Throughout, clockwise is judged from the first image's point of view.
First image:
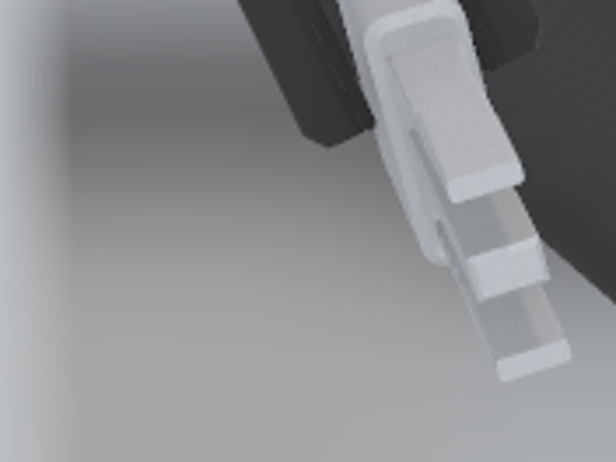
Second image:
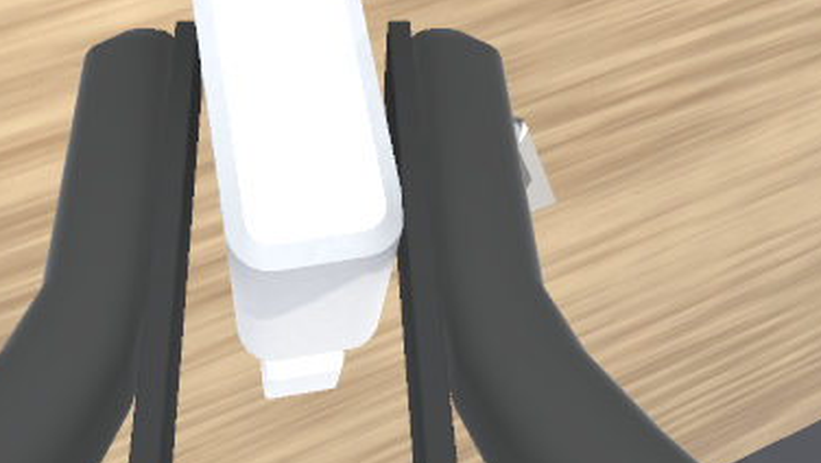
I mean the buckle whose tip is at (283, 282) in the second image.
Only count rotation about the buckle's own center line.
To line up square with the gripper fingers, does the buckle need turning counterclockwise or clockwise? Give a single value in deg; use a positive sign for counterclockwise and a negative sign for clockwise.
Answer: 9.2
